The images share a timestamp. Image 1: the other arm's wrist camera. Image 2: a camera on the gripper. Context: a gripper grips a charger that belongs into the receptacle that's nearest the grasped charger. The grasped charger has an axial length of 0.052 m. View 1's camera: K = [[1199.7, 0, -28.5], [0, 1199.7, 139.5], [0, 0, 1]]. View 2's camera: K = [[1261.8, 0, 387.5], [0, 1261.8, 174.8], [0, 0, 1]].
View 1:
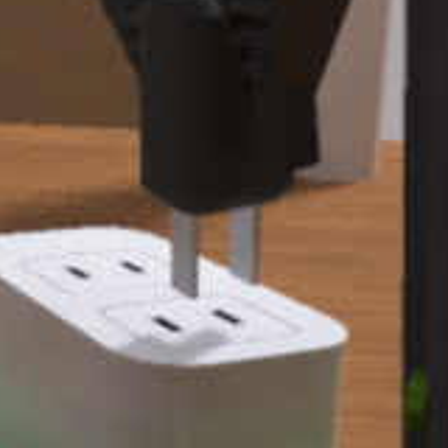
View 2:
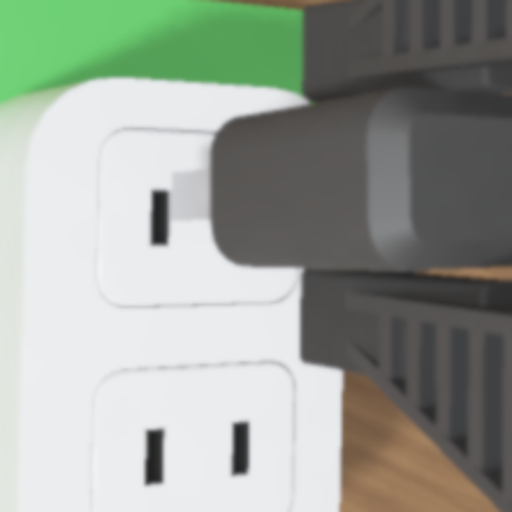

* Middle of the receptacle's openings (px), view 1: (197, 320)
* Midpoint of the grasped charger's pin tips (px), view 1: (214, 287)
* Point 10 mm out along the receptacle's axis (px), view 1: (201, 266)
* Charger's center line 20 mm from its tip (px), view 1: (217, 178)
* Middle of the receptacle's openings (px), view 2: (203, 218)
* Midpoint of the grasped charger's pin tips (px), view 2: (218, 197)
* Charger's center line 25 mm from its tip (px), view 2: (325, 189)
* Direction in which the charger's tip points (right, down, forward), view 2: [-0.61, 0.05, 0.79]
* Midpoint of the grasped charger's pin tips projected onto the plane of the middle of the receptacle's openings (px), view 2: (197, 196)
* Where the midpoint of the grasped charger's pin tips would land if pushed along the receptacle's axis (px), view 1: (211, 325)

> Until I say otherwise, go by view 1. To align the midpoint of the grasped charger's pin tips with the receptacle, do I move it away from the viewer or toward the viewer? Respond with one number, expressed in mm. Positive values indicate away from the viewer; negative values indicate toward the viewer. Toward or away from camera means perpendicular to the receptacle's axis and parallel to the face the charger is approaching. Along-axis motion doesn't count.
+1.8

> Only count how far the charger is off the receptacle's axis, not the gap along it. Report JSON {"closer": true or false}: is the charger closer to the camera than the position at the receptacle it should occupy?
{"closer": true}

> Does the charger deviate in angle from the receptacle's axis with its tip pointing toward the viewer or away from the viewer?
Away

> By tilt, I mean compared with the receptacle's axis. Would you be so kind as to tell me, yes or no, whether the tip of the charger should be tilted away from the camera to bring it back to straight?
No

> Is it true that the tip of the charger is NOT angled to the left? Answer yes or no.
yes

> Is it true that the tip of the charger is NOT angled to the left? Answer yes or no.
yes

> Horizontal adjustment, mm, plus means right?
-2.6 mm

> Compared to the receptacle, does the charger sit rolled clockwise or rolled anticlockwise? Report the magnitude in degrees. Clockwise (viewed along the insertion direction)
Anticlockwise, 1°
